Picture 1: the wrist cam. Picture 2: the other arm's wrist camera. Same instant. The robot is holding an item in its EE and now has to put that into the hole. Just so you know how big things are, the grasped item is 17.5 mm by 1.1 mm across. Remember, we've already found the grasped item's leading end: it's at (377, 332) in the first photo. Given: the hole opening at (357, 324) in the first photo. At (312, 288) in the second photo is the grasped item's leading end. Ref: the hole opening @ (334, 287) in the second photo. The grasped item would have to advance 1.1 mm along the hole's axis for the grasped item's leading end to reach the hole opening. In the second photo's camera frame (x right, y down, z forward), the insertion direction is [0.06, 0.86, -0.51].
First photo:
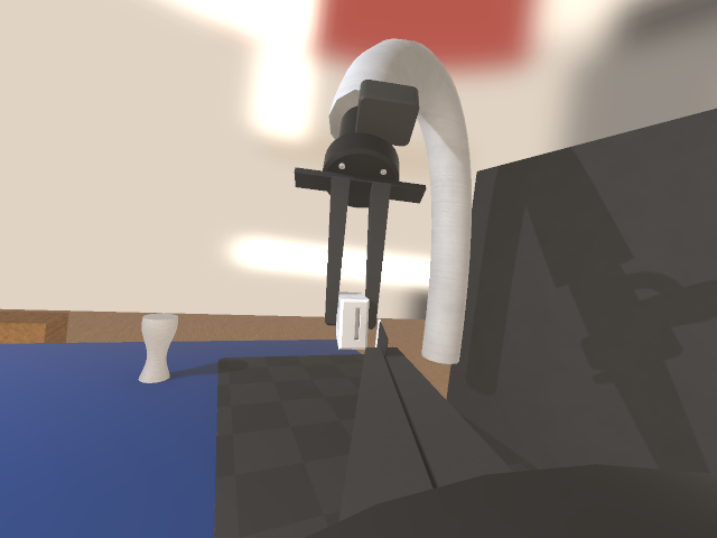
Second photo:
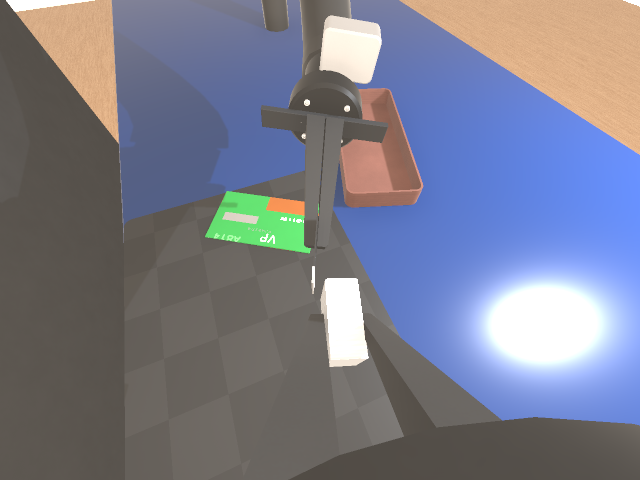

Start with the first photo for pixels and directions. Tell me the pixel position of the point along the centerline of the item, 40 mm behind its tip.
(383, 353)
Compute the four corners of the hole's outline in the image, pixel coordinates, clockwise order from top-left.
(356, 308), (360, 308), (358, 339), (354, 339)
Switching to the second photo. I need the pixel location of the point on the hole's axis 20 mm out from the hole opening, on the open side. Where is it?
(331, 255)
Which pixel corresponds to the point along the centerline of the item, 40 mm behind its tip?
(316, 231)
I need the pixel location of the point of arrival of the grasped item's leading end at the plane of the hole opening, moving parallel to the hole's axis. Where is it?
(312, 290)
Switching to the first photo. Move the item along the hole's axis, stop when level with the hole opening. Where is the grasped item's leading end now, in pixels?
(376, 332)
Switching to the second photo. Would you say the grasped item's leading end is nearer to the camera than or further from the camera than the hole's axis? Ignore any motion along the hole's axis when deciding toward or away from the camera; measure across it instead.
Further
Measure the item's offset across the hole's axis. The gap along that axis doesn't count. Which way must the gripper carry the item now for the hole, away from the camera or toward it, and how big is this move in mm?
Toward the camera, 3.4 mm.
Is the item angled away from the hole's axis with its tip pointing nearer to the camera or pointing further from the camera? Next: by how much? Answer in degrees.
Nearer, 1 degree
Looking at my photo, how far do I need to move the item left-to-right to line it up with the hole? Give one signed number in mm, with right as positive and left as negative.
+12.3 mm
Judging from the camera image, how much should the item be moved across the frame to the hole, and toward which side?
12.3 mm toward the right
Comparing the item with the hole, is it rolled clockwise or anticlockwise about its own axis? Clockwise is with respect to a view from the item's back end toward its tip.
Clockwise
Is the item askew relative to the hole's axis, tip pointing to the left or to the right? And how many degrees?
Left, 6 degrees
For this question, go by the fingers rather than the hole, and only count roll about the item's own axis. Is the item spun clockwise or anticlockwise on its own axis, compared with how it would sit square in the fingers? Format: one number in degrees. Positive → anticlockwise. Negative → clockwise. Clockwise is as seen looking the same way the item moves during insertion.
-6
